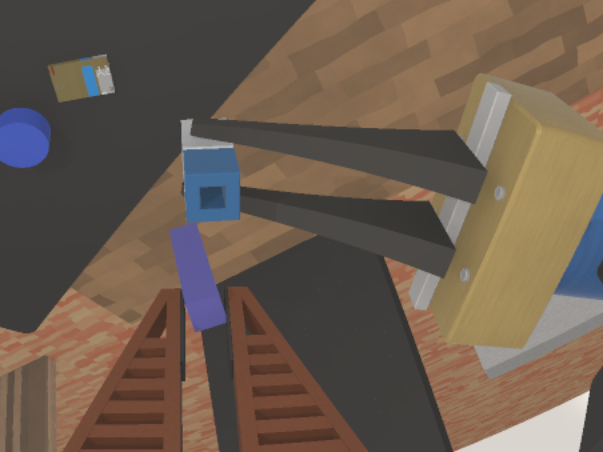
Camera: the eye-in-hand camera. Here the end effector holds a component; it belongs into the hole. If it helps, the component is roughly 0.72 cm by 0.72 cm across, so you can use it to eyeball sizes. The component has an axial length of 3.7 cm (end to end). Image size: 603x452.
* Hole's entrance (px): (213, 198)
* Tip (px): (186, 238)
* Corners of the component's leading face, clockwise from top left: (169, 230), (196, 221), (203, 245), (177, 253)
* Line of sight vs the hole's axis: 29°
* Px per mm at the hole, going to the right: 3.3
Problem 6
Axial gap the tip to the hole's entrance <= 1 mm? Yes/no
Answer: No
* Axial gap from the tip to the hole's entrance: 28 mm
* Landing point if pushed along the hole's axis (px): (183, 187)
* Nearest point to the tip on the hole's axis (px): (221, 249)
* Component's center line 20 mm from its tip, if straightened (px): (190, 283)
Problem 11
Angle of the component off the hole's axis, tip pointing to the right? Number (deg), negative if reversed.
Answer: -5
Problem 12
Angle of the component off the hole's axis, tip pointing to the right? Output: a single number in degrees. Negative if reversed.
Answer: -5
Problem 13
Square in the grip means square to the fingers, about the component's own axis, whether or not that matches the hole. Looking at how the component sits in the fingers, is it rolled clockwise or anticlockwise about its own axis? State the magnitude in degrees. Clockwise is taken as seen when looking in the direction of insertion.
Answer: 14° anticlockwise
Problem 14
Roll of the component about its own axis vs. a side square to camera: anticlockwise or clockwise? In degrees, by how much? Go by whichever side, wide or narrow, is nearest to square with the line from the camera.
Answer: 3° anticlockwise
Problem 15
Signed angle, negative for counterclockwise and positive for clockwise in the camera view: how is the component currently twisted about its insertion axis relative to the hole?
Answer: -14°
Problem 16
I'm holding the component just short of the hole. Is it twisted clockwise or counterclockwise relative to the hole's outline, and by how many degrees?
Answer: Counterclockwise, 14 degrees.
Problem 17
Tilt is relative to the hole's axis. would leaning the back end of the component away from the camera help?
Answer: yes
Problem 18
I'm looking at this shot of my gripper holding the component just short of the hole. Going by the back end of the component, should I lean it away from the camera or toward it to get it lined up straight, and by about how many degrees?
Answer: Away from the camera, 7°
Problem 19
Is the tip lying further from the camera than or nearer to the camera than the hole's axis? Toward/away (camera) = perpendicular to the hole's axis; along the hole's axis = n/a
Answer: Nearer
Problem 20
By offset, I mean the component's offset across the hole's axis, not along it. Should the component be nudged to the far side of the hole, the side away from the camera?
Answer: Yes
